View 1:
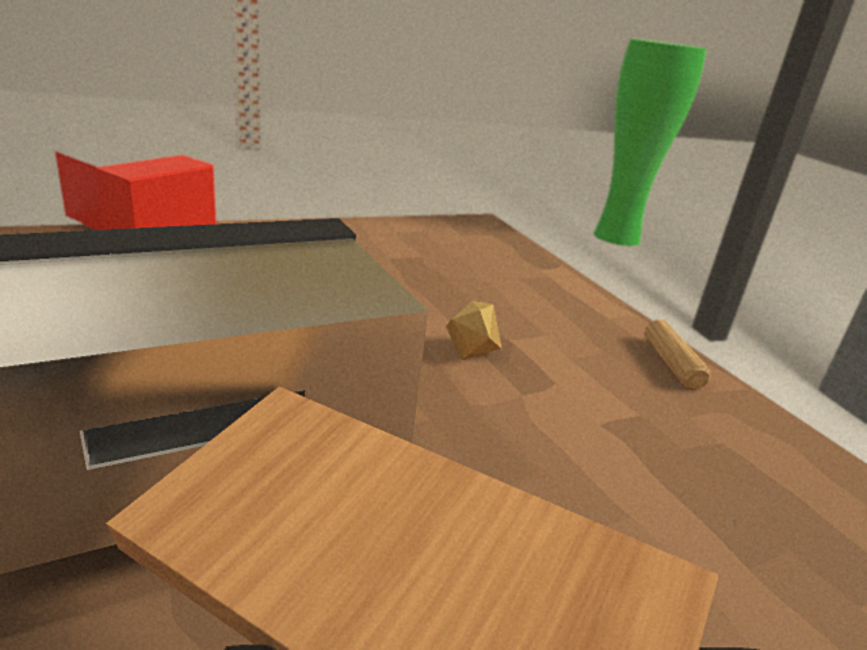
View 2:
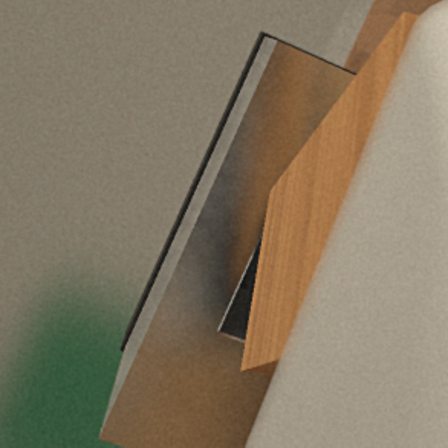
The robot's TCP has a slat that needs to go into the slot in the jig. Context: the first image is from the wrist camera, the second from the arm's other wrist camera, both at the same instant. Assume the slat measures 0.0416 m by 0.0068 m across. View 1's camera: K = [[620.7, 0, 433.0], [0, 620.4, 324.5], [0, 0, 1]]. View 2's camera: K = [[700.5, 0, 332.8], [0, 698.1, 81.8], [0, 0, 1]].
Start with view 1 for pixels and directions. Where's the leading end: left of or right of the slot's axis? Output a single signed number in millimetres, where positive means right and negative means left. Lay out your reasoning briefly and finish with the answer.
Leading end at (206, 458), slot at (204, 427)
Gap along the axis ≈ 10.6 mm
Pushed straight in, it lands at (197, 427)
Its miss has a component of 6.5 px left
Scale that way ≈ 5.18 px/mm
Offset = 6.5 / 5.18 = 1.3 mm
Answer: -1.3

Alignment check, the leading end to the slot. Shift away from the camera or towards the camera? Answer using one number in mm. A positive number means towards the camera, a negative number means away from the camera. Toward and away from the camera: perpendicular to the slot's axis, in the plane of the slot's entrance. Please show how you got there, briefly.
View 1: leading end at (206, 458), slot at (204, 427)
View 2: leading end at (270, 278), slot at (270, 258)
Let g be the gap along the axis, d the offset away from view 1's camera, and s the offset to the right in view 1
s ≈ -1.3 mm
In view 1 it looks 6.0 mm out along the axis: 0.61 g + 0.79 d + 0.01 s = 6.0
In view 2 it looks -1.1 mm across the axis (right is positive): 0.9 d + 0.44 s = -1.1
Solving: g = 10.6 mm, d = -0.6 mm
Answer: -0.6

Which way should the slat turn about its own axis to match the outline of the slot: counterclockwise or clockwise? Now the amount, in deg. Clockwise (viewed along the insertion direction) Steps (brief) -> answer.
Across its leading end, its midline runs from (111, 535) to (281, 398)
Matched to the slot, that would run from (106, 519) to (283, 412)
So it's rolled about 11° counterclockwise
Answer: Clockwise, 11°

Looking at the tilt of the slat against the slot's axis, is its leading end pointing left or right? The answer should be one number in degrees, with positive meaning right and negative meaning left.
-30
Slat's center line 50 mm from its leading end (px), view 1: (422, 575)
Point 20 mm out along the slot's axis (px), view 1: (223, 490)
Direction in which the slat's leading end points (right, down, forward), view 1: [-0.85, -0.27, 0.46]
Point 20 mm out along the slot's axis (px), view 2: (277, 288)
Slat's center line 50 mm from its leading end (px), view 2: (329, 230)
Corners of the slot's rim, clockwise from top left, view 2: (290, 173), (321, 186), (250, 343), (219, 331)
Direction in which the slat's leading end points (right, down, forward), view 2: [-0.28, 0.41, 0.87]
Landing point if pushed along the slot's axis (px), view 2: (267, 263)

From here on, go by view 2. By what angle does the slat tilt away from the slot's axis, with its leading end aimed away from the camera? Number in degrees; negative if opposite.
+27

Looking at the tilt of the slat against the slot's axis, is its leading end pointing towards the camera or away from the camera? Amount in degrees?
Away, 27°
